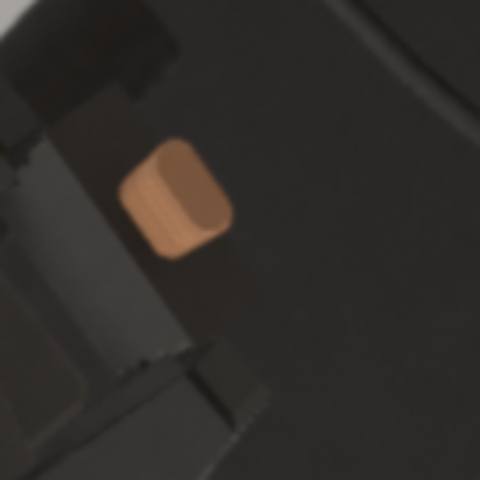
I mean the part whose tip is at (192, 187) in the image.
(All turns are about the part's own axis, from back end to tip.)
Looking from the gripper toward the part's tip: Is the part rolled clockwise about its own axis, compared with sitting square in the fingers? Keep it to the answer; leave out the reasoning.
no

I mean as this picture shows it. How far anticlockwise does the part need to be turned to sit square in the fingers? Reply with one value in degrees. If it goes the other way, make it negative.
5

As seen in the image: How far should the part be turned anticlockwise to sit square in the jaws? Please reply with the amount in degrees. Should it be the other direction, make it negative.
5
